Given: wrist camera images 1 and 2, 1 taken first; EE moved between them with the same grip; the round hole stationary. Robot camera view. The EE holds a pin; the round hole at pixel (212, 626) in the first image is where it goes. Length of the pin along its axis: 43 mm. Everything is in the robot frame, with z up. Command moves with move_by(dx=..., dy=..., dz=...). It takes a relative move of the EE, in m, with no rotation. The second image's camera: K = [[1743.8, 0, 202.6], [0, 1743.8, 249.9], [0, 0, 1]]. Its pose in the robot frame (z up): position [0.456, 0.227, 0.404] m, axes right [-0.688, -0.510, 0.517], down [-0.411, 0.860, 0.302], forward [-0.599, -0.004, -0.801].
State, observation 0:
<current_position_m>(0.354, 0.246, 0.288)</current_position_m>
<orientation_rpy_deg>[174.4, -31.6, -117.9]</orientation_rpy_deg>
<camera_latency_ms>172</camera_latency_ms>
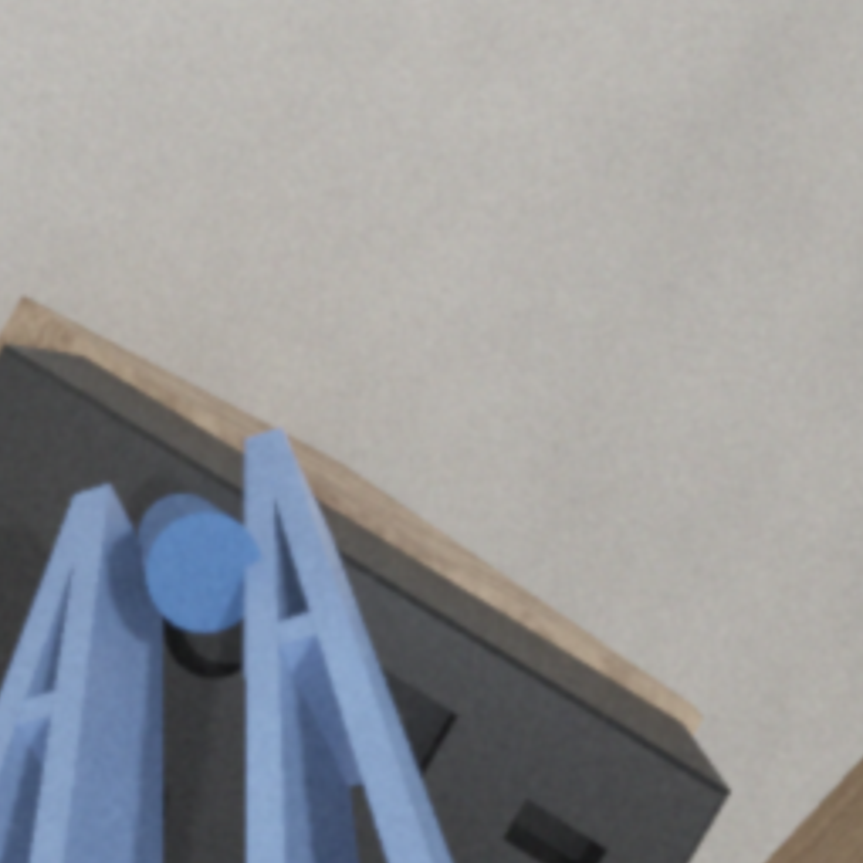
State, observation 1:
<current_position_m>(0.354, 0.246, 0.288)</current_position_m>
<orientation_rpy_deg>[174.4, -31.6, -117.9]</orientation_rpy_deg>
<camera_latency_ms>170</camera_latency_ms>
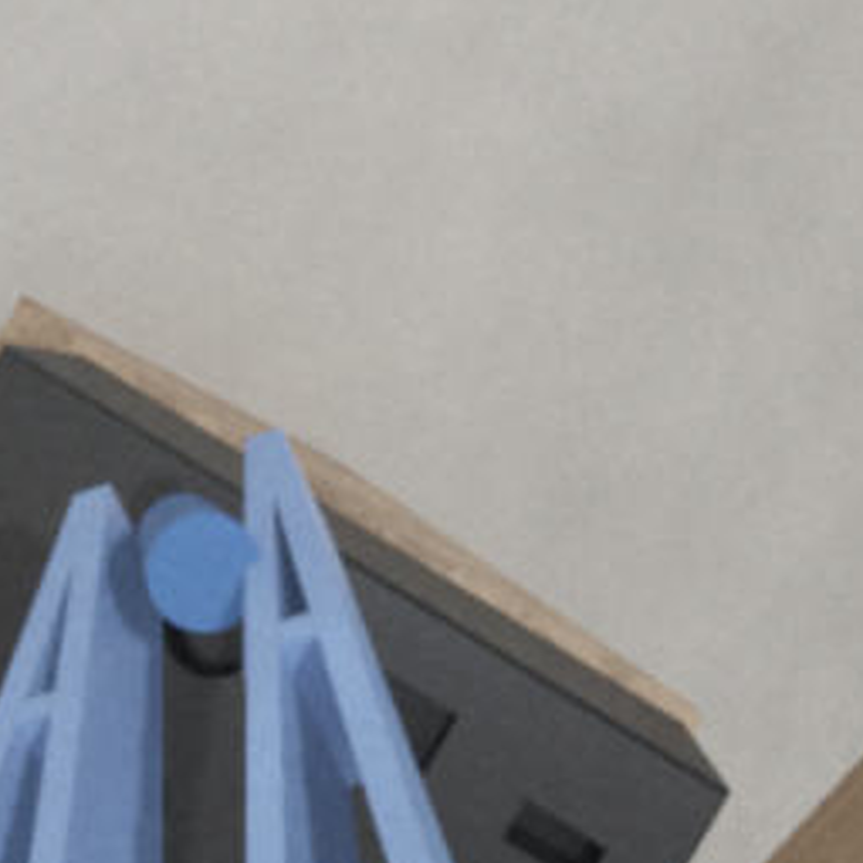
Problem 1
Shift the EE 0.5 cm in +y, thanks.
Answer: move_by(dx=0.000, dy=0.005, dz=0.000)
